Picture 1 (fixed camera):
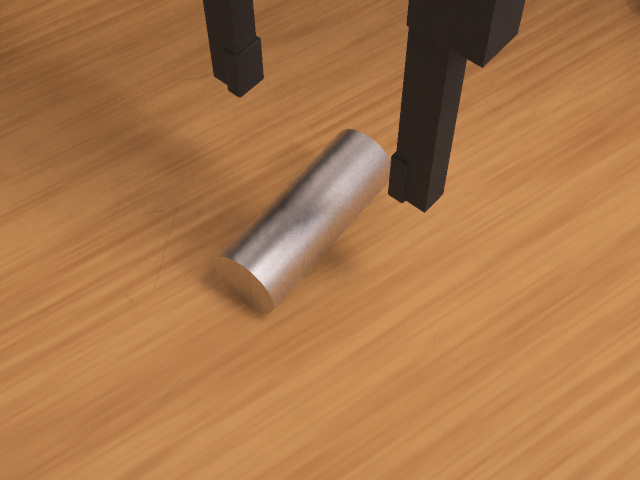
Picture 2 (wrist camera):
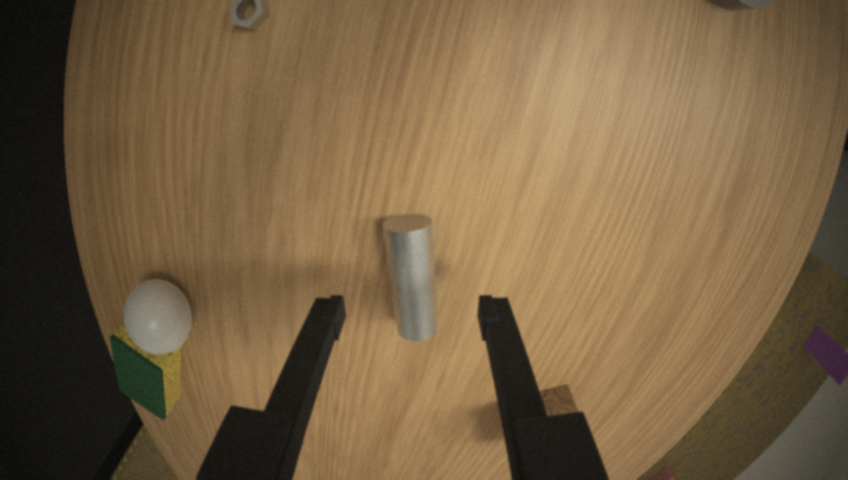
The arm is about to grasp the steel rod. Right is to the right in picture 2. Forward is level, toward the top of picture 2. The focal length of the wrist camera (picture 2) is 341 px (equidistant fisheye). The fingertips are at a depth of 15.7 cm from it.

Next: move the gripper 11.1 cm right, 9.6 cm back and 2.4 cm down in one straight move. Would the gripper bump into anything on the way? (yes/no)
no

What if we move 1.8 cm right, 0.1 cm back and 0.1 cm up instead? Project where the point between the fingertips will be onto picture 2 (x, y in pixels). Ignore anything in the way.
[448, 309]

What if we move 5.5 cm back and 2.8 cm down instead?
[414, 351]

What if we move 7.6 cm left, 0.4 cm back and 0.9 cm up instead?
[256, 318]

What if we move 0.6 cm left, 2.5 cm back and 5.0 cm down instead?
[404, 293]

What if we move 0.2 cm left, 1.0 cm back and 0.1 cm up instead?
[405, 324]

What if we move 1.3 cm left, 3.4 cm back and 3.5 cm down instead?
[392, 319]

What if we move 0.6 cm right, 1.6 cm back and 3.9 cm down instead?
[425, 291]
